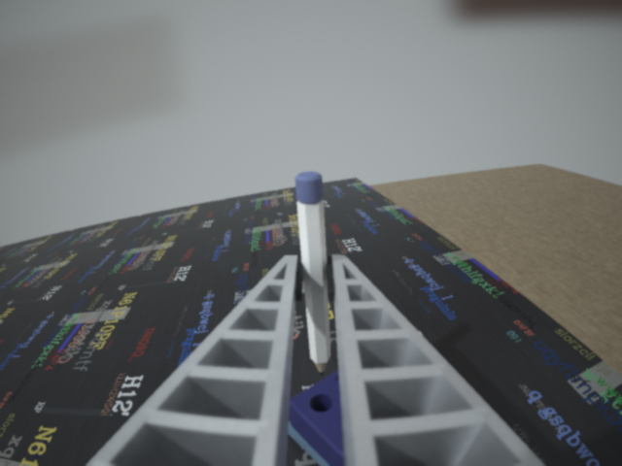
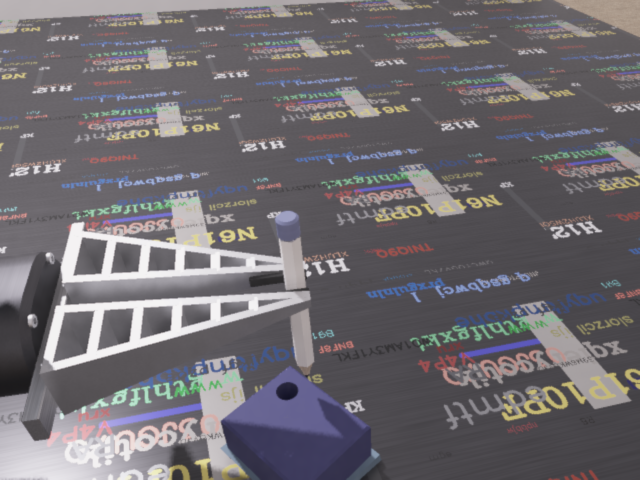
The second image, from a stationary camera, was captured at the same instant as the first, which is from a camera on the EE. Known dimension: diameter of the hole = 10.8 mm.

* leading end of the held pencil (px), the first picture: x=321, y=374
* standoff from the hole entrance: 9.1 mm

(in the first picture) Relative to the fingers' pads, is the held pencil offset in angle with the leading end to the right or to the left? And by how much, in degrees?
right, 3°
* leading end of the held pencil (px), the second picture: x=307, y=376
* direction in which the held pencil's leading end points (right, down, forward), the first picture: [0.07, 0.91, 0.41]
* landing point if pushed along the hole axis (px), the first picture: x=322, y=386
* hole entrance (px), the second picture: x=287, y=391
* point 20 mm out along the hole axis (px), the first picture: x=319, y=375
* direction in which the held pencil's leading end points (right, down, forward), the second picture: [0.07, 0.78, 0.62]
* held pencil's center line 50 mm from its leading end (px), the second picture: x=297, y=299

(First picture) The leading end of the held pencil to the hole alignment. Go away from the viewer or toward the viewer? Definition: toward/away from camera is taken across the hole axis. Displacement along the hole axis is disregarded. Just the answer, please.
toward
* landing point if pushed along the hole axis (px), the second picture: x=308, y=389

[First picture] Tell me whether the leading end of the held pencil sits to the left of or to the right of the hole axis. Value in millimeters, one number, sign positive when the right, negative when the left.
1.2
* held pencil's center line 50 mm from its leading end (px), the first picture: x=315, y=285
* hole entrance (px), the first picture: x=321, y=403

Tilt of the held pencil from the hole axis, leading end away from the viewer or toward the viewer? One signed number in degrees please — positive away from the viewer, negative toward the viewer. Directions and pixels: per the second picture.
0

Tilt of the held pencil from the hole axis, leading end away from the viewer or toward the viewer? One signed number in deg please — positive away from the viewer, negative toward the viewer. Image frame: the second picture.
0

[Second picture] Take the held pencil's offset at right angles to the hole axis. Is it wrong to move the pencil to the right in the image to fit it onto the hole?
Yes

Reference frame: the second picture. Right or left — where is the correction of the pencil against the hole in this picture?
Left
